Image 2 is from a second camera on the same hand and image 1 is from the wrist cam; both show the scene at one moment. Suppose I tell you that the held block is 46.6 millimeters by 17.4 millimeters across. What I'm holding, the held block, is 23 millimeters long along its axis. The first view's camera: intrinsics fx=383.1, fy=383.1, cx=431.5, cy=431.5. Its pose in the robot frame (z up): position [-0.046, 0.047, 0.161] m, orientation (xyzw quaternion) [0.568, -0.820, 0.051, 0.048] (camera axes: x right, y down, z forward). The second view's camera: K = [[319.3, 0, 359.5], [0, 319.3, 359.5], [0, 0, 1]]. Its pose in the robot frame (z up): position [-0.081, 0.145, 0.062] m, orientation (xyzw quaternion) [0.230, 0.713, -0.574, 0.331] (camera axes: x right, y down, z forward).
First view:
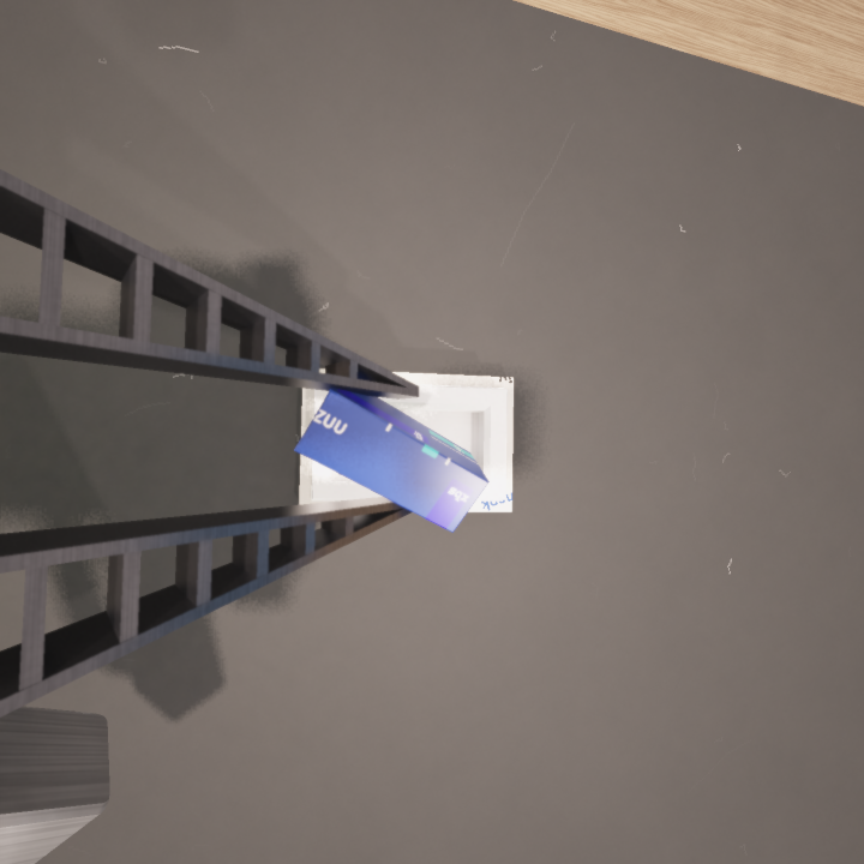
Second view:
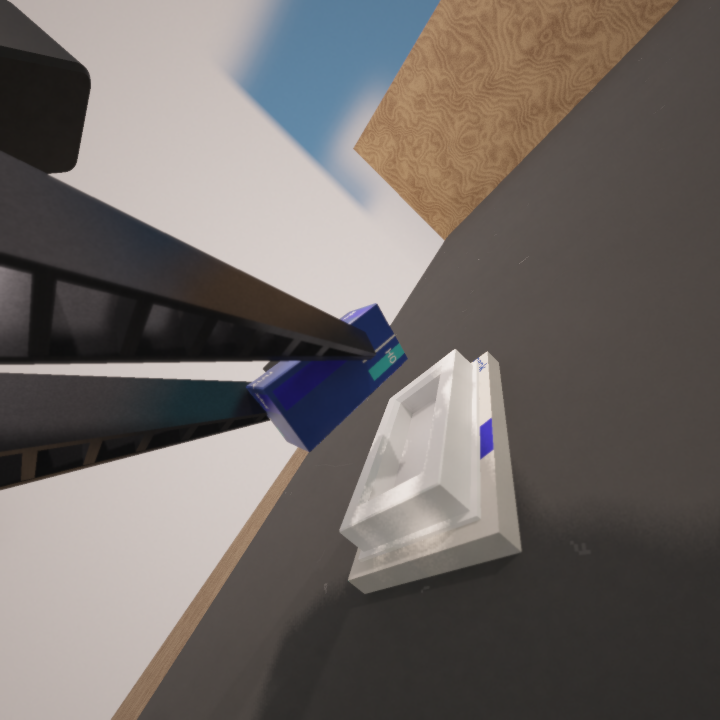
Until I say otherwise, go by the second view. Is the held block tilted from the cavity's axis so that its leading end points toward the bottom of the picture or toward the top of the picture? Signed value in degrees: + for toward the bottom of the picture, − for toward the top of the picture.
+15.1

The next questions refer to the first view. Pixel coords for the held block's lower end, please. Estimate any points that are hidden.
[393, 438]

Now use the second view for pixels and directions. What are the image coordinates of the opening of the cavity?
[405, 426]

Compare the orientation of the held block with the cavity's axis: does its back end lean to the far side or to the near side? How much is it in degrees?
near side, 11.5 degrees

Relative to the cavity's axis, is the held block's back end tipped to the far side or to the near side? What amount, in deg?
near side, 11.5 degrees

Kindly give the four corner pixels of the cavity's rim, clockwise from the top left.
[397, 400], [438, 369], [418, 469], [362, 499]

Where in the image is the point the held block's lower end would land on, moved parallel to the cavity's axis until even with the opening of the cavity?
[399, 443]

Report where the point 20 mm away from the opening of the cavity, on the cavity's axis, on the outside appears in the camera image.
[365, 390]

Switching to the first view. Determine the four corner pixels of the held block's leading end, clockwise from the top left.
[340, 376], [467, 452], [439, 493], [311, 423]

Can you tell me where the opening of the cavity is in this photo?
[413, 442]

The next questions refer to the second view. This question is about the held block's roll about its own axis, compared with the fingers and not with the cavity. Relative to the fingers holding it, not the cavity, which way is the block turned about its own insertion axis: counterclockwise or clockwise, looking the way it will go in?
Clockwise

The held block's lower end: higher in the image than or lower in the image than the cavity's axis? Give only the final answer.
lower

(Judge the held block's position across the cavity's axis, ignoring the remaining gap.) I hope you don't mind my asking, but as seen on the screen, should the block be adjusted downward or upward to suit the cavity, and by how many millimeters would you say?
Upward, 5.9 mm

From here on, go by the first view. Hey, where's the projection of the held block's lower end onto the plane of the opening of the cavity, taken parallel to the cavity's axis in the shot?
[390, 439]

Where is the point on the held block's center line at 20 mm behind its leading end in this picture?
[396, 462]

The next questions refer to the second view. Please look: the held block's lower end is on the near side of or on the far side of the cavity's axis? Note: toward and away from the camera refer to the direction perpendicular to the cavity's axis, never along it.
near side

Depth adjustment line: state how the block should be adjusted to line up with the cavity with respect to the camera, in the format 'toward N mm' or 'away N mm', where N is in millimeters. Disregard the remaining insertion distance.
away 6.0 mm

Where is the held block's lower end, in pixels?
[350, 399]

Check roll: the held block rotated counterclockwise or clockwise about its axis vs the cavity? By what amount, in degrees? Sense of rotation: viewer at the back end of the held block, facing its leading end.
clockwise, 29.7 degrees

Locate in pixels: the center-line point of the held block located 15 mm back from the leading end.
[327, 363]
